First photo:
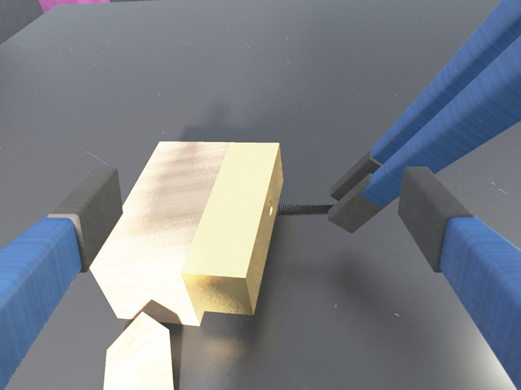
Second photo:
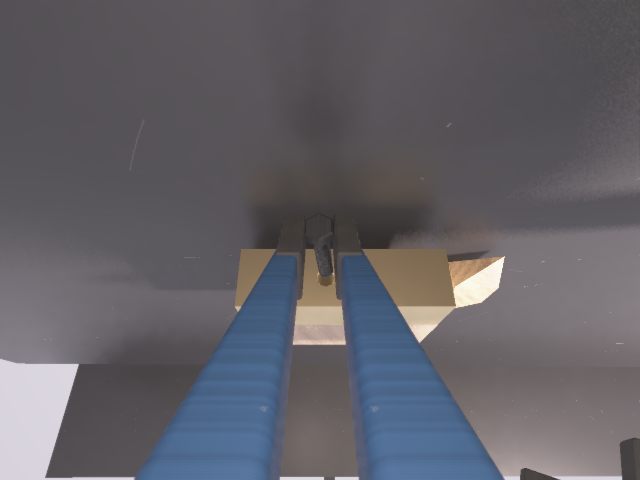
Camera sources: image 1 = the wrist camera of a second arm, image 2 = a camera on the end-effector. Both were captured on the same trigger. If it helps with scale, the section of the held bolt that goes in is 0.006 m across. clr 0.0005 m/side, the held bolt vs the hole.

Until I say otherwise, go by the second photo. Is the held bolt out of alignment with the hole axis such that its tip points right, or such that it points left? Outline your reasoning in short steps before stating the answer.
Tip at (326, 271)
30 mm back along its center line: (320, 236)
If it were straight, that would be at (327, 236)
The difference has a component of 7.1 px left
At about 2.92 px/mm, that's 7.1 / 2.92 = 2.4 mm
Its tail end leans asin(2.4 / 30) = 5° that way, so its tip points right
So: Right
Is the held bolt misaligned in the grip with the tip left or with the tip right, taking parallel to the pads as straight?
Right
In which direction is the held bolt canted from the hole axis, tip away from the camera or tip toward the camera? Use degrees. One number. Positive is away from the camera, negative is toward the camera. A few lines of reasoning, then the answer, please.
Tip at (326, 271)
30 mm back along its center line: (320, 236)
If it were straight, that would be at (327, 236)
The difference has a component of 0.5 px toward the camera
At about 2.56 px/mm, that's 0.5 / 2.56 = 0.2 mm
Its tail end leans asin(0.2 / 30) = 0° that way
So: 0
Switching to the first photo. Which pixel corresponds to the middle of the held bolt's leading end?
(277, 210)
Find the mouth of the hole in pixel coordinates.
(270, 208)
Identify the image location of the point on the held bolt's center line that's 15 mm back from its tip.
(308, 209)
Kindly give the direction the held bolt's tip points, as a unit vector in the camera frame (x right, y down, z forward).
[-0.99, 0.02, 0.15]
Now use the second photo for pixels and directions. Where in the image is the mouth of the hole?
(325, 277)
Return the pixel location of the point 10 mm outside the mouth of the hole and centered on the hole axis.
(326, 268)
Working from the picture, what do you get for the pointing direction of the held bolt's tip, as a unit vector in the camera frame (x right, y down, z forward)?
[0.08, 0.48, 0.88]
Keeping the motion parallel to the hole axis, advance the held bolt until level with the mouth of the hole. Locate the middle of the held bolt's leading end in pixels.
(325, 274)
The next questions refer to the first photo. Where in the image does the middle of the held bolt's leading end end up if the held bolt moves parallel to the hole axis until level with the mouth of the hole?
(270, 210)
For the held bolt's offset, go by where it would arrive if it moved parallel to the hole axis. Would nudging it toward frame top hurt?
No
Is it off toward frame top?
No
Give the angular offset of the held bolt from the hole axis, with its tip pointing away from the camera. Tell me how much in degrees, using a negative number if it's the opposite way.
-3
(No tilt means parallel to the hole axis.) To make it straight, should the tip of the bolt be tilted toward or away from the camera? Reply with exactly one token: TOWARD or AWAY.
AWAY
